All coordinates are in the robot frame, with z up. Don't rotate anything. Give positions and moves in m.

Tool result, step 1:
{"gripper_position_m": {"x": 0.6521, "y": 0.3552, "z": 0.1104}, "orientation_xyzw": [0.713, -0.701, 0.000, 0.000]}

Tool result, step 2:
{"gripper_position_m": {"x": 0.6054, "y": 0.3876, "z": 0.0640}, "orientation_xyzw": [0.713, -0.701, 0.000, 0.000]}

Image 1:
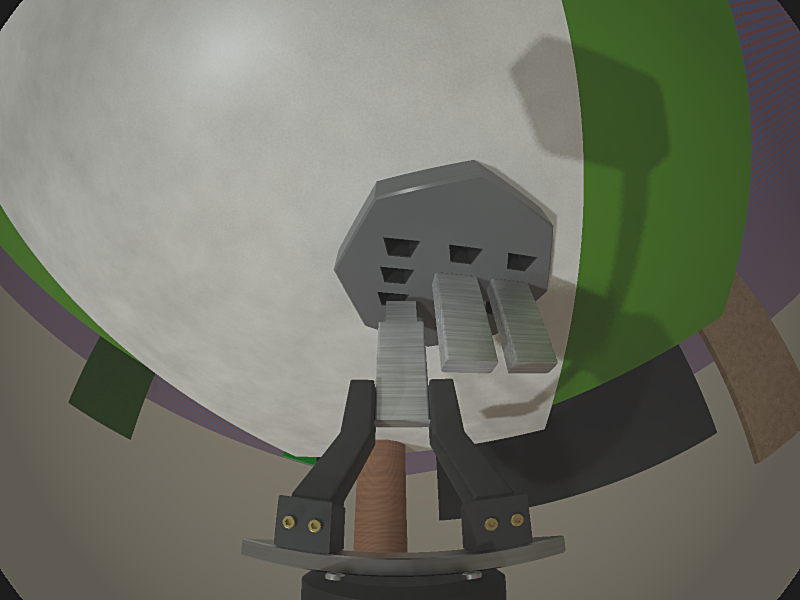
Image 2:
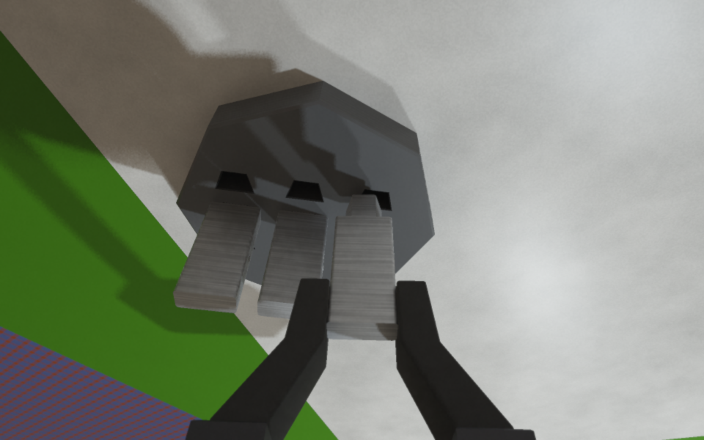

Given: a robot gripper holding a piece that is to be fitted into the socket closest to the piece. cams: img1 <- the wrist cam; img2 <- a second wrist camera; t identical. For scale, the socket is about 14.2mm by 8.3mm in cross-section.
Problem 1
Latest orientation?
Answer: [0.713, -0.701, 0.000, 0.000]
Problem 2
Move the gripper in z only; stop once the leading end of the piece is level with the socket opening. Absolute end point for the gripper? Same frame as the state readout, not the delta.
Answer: {"x": 0.6054, "y": 0.3876, "z": 0.0607}
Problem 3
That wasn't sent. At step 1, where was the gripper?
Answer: {"x": 0.6521, "y": 0.3552, "z": 0.1104}
